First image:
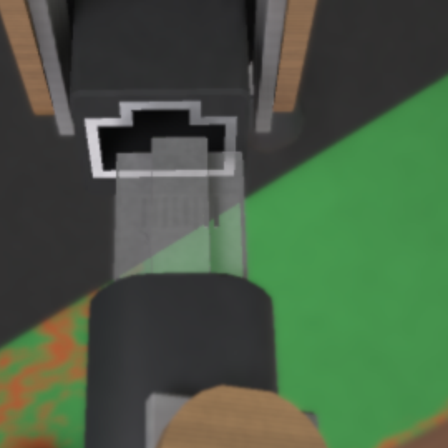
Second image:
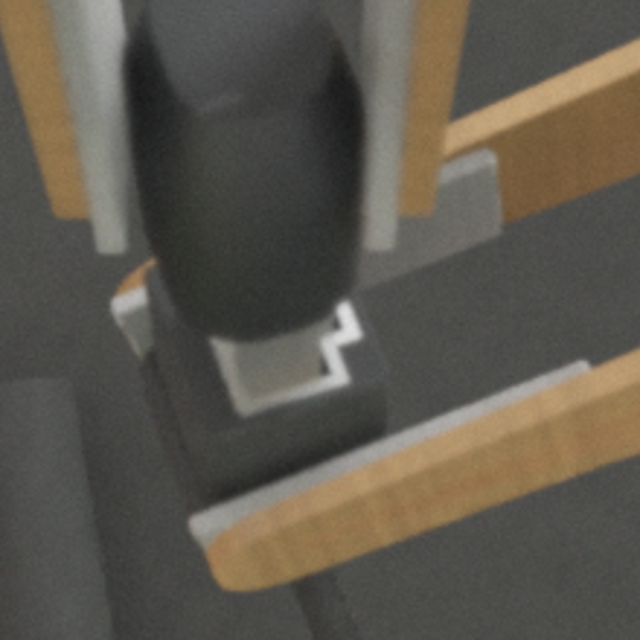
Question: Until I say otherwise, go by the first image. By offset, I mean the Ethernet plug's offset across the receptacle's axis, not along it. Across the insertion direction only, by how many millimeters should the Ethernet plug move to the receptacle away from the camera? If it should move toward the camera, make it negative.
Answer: -1.4 mm
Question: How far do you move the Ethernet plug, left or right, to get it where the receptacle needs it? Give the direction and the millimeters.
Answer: 1.7 mm left
